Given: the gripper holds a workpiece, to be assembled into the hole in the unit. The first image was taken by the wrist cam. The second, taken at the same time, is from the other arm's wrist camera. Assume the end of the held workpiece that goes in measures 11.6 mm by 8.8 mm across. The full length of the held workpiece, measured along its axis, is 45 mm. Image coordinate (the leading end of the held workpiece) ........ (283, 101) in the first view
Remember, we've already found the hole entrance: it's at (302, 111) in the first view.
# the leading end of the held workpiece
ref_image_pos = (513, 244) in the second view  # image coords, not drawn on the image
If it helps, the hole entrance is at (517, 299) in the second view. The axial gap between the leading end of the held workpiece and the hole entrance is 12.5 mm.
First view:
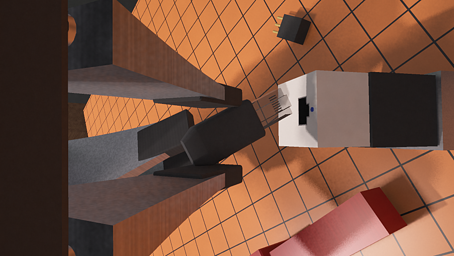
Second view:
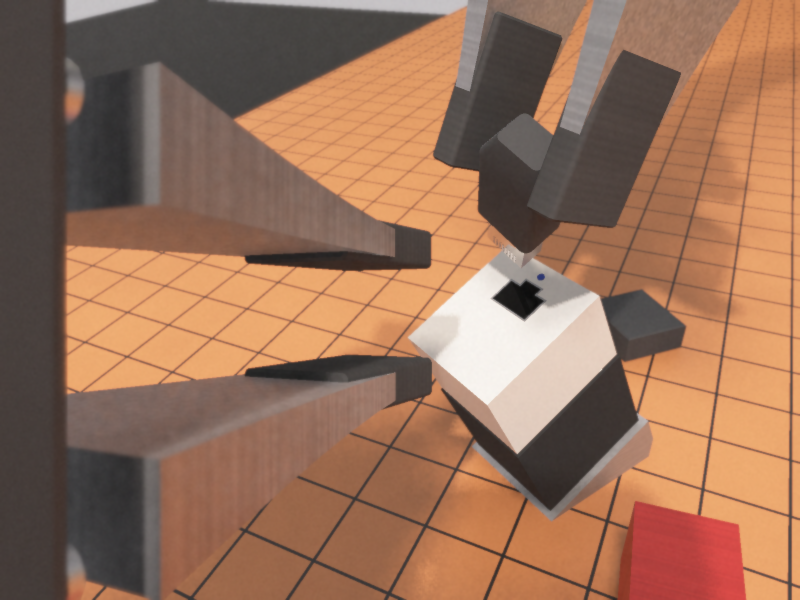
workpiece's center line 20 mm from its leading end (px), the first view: (243, 123)
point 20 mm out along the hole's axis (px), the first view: (260, 110)
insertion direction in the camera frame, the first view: [0.96, 0.00, 0.27]
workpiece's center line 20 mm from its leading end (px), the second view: (519, 206)
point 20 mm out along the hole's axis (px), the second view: (494, 247)
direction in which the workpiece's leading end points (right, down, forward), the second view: [0.09, 0.33, 0.94]
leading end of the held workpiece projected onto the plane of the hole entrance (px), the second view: (526, 276)
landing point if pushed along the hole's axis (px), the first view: (310, 101)

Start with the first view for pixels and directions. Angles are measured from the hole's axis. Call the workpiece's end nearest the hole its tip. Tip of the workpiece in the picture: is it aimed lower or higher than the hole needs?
higher

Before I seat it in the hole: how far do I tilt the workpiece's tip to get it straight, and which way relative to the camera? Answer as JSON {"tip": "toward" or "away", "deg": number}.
{"tip": "toward", "deg": 3}

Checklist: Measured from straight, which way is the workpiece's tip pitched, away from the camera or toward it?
The tip is pitched 3° away from the camera.

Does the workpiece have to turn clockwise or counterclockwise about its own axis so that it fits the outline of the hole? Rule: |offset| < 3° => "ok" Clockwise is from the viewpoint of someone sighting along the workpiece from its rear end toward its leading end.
ok

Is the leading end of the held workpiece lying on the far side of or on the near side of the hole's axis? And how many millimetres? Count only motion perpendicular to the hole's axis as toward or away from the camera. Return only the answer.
6.3 mm to the near side

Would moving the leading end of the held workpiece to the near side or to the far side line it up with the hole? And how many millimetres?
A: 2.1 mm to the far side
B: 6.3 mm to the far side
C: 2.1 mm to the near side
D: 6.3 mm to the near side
B

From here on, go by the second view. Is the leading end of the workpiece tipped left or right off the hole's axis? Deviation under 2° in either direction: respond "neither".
left

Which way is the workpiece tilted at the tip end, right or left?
Left
